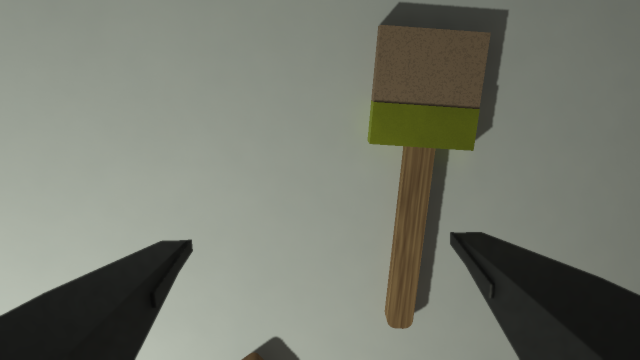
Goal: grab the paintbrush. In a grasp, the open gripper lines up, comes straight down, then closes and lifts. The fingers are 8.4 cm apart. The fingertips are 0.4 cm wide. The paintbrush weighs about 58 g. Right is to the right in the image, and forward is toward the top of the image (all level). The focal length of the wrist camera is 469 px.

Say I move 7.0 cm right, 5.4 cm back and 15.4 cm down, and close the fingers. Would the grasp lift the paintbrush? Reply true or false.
true
